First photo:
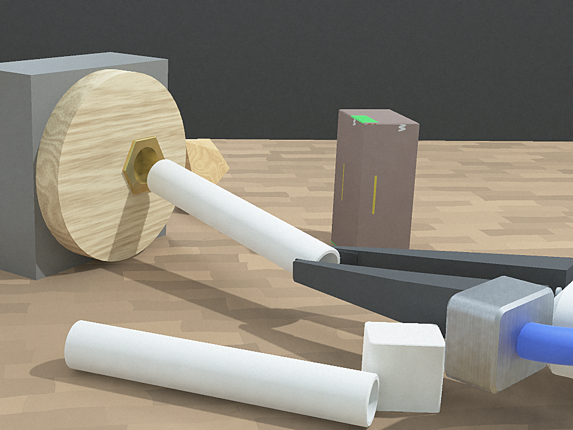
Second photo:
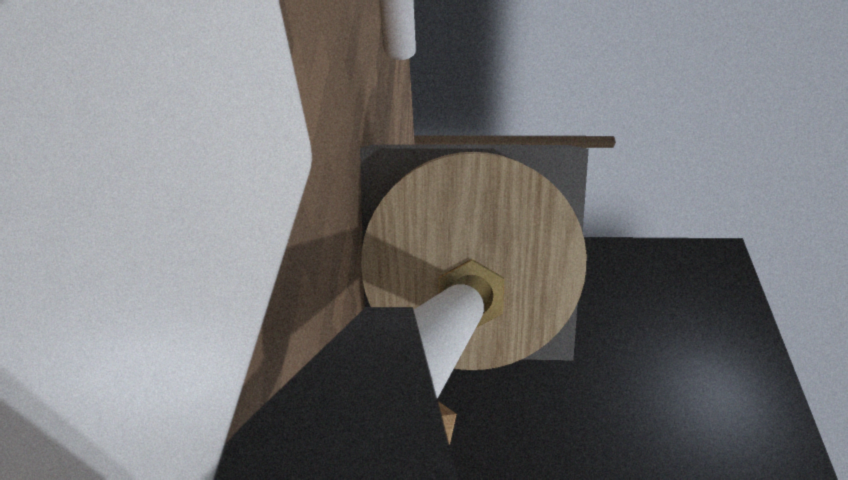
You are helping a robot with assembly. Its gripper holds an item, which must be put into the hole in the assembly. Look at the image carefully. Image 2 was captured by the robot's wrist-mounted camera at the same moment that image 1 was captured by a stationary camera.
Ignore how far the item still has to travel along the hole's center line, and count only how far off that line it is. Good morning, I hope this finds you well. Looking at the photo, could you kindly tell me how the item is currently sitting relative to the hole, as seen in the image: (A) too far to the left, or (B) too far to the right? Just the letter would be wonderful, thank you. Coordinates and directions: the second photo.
A

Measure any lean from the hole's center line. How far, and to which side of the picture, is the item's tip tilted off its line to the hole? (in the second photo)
7.1° to the right

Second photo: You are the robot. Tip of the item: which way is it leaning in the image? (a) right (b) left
a

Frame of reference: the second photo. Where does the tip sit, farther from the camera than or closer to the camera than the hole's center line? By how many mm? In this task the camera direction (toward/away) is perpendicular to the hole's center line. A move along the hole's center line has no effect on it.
Farther, 1.0 mm

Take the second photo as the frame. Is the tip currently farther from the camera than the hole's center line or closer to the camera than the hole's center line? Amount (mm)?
Farther, 1.0 mm

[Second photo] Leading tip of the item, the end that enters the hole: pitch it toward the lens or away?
Toward the lens
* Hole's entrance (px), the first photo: (145, 165)
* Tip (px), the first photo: (161, 176)
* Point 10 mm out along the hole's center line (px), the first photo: (159, 168)
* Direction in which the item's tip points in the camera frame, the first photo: [-0.69, -0.37, 0.62]
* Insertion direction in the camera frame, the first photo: [-0.85, -0.18, 0.50]
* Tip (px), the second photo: (460, 306)
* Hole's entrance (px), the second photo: (471, 296)
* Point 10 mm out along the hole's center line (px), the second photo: (472, 303)
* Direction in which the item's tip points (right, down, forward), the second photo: [0.19, 0.00, 0.98]
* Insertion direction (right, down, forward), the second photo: [0.04, -0.22, 0.97]
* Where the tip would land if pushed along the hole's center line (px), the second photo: (460, 299)
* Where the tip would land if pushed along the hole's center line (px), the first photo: (147, 173)

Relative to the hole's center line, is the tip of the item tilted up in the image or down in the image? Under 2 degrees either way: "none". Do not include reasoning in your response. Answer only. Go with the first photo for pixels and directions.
Up

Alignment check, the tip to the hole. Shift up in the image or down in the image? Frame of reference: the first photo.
Up

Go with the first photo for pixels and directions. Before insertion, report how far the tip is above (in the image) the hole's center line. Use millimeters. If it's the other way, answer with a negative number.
-4.5
